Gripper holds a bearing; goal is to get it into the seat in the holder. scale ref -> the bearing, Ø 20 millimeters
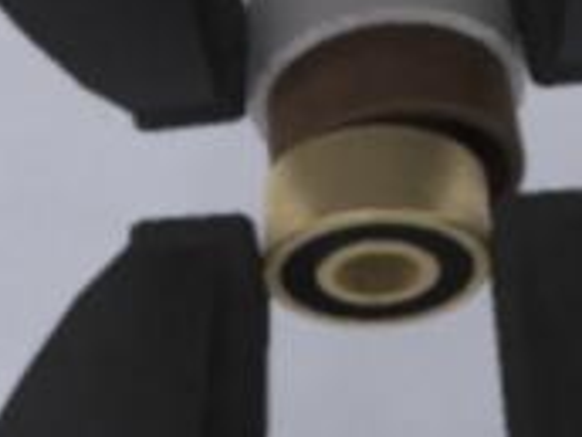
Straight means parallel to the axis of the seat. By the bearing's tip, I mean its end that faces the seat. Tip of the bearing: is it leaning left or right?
Right.

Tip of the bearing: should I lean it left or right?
Left.

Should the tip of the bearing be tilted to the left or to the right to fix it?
The tip should be tilted to the left.

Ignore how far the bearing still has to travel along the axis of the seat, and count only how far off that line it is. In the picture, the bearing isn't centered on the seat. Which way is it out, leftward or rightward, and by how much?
Leftward, 2.3 mm

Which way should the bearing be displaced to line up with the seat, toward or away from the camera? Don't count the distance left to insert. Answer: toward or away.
away
